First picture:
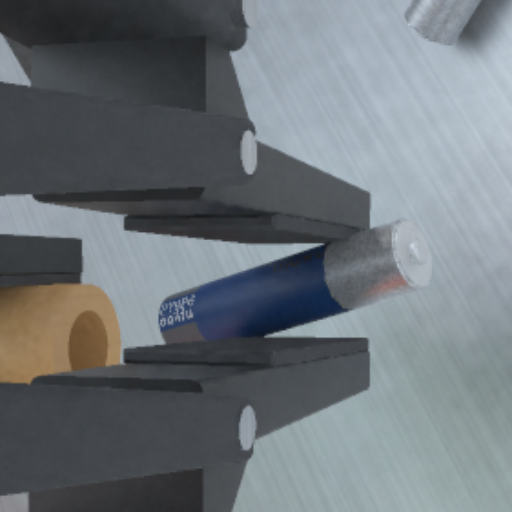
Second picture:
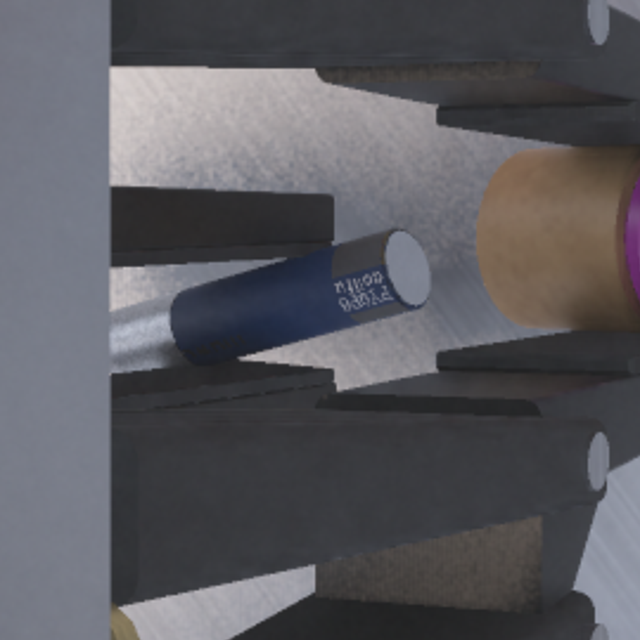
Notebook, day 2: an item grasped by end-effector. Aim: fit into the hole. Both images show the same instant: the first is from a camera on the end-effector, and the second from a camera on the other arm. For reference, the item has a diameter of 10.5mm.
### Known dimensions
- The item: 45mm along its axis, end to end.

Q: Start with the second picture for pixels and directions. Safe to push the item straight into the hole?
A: Not yet. Tilt the item's back end 14 degrees toward the top of the picture and 13 degrees away from the viewer, pivoting on its leading end. Move the item 3.7 mm toward the top of the picture and 2.7 mm away from the viewer. Then slide it straight in.
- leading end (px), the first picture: (179, 326)
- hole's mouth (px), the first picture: (88, 347)
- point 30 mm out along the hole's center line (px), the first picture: (255, 348)
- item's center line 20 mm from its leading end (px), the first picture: (279, 295)
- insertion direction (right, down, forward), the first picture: [-0.95, 0.01, 0.30]
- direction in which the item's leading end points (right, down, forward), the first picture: [-0.82, 0.25, 0.51]
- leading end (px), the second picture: (408, 268)
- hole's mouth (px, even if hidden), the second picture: (537, 238)
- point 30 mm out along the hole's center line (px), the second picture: (357, 238)
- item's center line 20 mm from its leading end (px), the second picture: (275, 305)
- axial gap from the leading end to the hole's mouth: 18.2 mm
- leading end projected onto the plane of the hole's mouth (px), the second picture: (522, 269)
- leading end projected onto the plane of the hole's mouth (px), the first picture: (79, 327)
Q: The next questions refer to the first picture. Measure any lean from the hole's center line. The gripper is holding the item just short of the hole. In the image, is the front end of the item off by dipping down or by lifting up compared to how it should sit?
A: down
